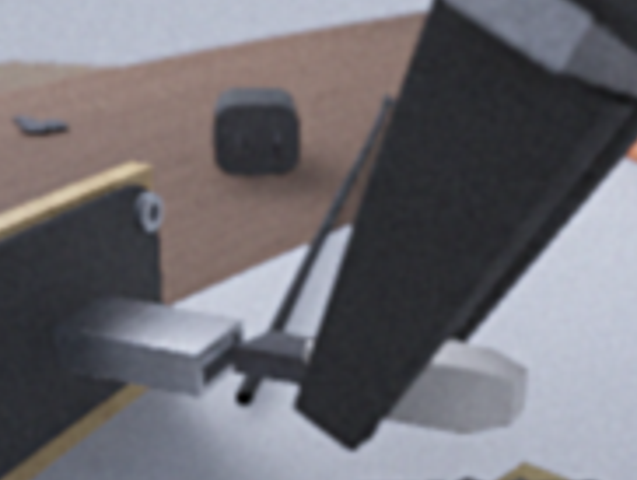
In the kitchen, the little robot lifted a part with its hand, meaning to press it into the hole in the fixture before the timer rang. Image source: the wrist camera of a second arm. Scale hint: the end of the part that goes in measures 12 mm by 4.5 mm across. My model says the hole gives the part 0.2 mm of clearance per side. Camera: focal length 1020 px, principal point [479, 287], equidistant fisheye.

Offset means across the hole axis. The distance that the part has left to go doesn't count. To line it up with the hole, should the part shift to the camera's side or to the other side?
the camera's side
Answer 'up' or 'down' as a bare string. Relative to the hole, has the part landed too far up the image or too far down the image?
up
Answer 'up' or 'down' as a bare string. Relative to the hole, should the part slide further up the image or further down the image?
down
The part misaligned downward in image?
No
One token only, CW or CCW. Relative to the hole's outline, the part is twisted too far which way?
CW
